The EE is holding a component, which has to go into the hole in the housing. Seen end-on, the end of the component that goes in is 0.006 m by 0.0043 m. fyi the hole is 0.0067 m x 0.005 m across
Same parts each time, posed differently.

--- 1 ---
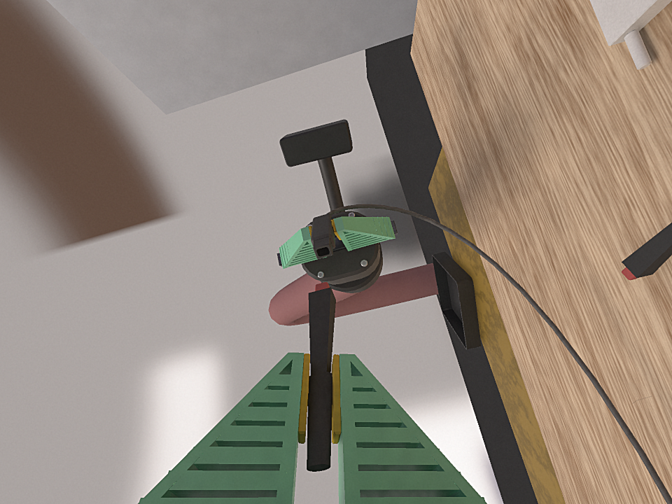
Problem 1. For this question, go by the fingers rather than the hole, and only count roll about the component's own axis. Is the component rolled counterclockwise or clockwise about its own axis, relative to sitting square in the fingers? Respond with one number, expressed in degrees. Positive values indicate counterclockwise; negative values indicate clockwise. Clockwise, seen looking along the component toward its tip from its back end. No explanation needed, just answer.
+21
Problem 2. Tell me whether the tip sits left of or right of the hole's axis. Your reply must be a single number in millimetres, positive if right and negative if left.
0.0
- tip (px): (322, 286)

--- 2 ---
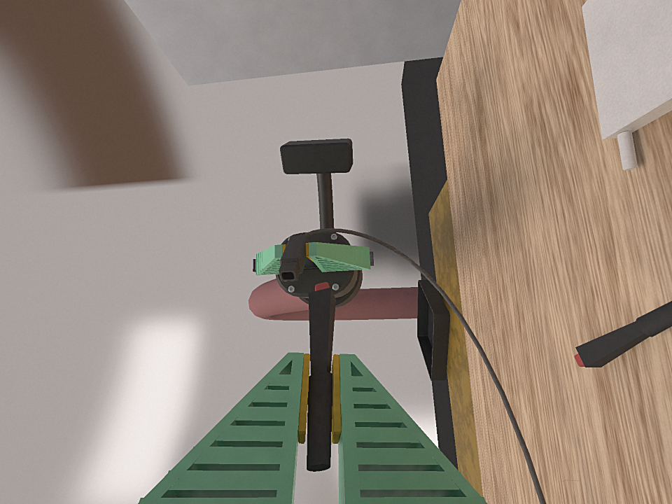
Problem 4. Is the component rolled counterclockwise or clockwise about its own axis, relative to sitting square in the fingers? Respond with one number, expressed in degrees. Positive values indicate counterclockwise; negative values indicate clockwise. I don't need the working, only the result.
+20
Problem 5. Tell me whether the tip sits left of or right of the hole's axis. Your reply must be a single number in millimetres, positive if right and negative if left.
+17.7
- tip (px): (322, 286)

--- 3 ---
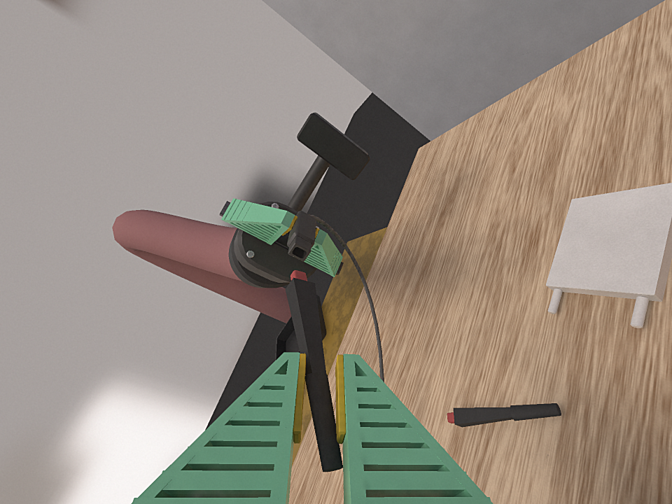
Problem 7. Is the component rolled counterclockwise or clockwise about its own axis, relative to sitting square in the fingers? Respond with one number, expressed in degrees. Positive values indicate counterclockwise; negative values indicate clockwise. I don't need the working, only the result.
-28
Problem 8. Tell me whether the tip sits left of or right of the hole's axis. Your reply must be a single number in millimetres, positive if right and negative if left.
+0.9
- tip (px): (298, 274)

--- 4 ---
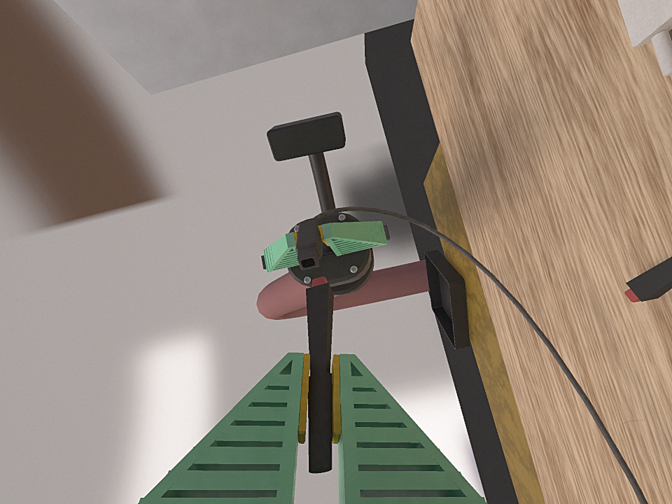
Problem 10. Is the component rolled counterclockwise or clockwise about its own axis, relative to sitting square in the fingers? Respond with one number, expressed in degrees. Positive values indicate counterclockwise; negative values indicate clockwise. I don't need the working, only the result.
+22
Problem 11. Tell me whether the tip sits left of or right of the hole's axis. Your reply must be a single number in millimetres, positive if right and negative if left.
+5.8
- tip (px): (319, 280)

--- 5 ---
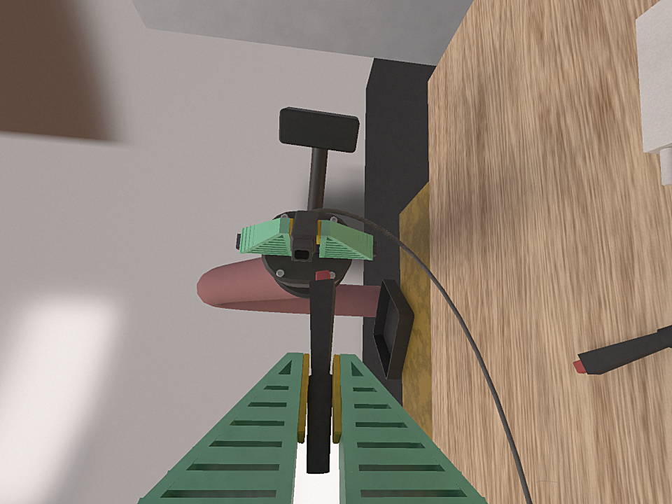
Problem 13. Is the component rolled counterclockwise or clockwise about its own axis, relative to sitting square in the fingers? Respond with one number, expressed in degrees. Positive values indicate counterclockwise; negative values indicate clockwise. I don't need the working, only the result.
+13
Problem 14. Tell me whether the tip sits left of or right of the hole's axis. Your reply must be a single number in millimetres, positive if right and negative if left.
+10.1
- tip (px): (323, 274)
